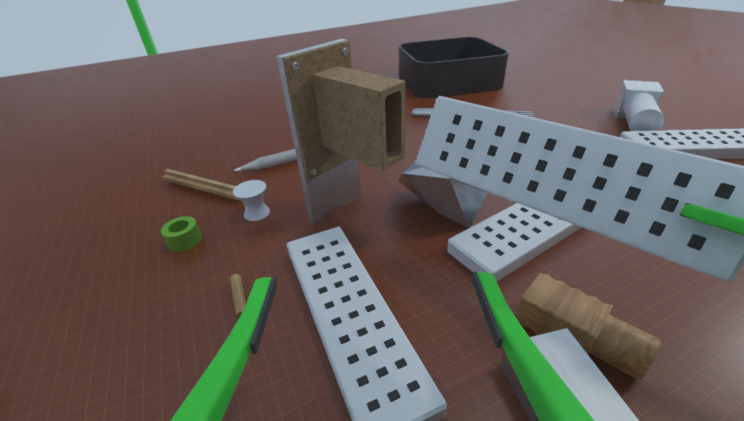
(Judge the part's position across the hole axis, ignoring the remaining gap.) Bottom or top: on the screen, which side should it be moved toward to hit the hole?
bottom
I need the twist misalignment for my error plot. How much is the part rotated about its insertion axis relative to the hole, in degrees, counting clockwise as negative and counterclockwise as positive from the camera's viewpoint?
-30°
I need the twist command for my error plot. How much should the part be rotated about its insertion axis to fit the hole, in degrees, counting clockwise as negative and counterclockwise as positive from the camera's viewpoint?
30°
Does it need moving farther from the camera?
No.
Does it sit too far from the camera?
Yes.
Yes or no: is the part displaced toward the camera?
No
